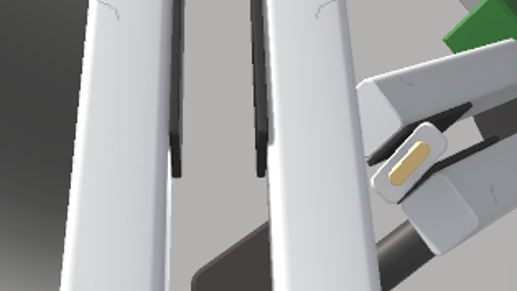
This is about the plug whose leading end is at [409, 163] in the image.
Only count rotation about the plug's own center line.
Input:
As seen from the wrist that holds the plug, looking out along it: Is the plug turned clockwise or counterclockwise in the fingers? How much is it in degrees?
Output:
clockwise, 9.5 degrees
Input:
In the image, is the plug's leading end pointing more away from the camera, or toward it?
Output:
toward
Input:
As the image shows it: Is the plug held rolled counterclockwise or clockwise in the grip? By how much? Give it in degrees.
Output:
counterclockwise, 9.5 degrees
